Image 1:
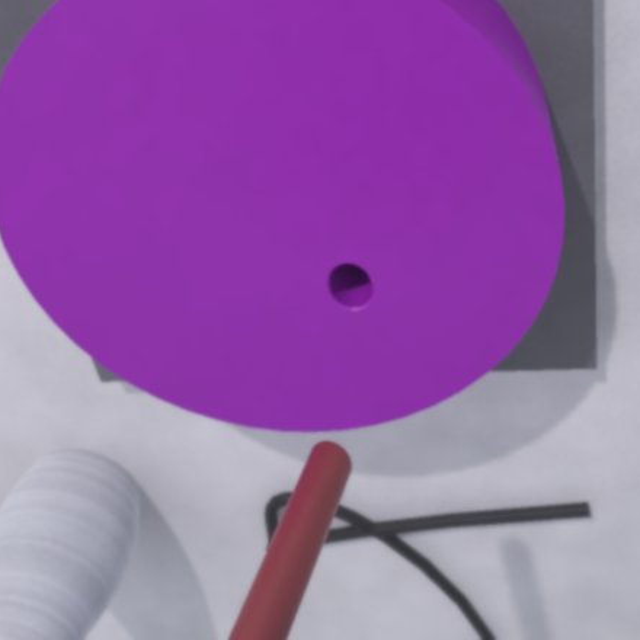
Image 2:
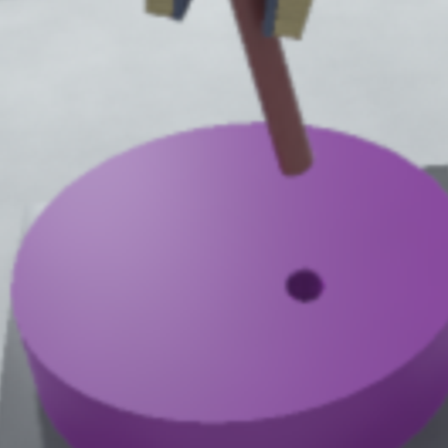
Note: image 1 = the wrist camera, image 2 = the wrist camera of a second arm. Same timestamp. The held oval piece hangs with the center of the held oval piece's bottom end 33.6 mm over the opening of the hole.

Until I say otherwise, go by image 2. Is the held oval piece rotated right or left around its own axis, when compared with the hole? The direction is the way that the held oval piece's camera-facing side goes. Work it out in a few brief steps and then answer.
Across its leading end, its midline runs from x=280, y=165 to x=313, y=160
Matched to the hole, that would run from x=279, y=167 to x=313, y=158
So it's rolled about 12° left
Final answer: left
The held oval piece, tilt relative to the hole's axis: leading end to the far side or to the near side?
near side
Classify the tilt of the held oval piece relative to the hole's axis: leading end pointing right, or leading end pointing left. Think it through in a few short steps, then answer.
Leading end at x=296, y=163
30 mm back along its center line: x=254, y=17
If it were straight, that would be at x=288, y=15
The difference has a component of 34.3 px left
At about 6.13 px/mm, that's 34.3 / 6.13 = 5.6 mm
Its back end leans asin(5.6 / 30) = 11° that way, so its leading end points right
Final answer: right
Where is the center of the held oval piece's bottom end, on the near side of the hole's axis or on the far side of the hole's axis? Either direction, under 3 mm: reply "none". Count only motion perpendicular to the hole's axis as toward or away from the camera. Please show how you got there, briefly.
Image 2: leading end at x=296, y=163, hole at x=304, y=285
Image 1: leading end at x=330, y=462, hole at x=350, y=287
Let g be the gap along the axis, d the offset away from image 2's camera, and s the offset to the right in image 2
s ≈ 0.0 mm
In image 2 it looks 21.9 mm out along the axis: 0.75 g + 0.66 d = 21.9
In image 1 it looks 24.7 mm out along the axis: 0.63 g - 0.76 d - 0.18 s = 24.7
Solving: g = 33.4 mm, d = -4.8 mm
Final answer: near side
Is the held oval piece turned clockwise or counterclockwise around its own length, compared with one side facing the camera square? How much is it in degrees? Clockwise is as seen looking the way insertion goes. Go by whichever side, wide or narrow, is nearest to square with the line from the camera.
Unclear from this view: probably between 29 degrees clockwise and 1 degree clockwise. A closer look or another angle would help.
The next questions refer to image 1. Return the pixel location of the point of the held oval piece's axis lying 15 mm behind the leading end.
x=295, y=549
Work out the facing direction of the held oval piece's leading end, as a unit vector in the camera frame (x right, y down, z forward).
[0.35, -0.50, 0.79]
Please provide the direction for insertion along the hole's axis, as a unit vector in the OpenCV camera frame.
[0.17, -0.54, 0.82]
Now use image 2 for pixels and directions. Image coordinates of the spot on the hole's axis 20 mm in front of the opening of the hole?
x=299, y=206
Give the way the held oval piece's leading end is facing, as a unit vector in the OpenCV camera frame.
[0.16, 0.71, 0.69]
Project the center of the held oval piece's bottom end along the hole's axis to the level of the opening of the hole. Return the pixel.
x=305, y=301
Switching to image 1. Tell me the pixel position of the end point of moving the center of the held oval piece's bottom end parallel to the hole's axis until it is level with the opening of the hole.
x=353, y=309
